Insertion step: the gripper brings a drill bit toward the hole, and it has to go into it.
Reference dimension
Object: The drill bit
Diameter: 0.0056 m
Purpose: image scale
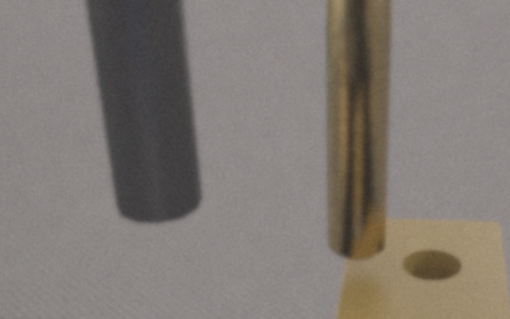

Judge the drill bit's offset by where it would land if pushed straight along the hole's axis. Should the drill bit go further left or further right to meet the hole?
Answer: right
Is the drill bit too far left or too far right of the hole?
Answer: left
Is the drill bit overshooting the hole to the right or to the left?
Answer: left
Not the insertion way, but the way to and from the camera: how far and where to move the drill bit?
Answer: 1 mm farther from the camera
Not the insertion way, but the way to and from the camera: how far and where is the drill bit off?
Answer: 1 mm too close to the camera
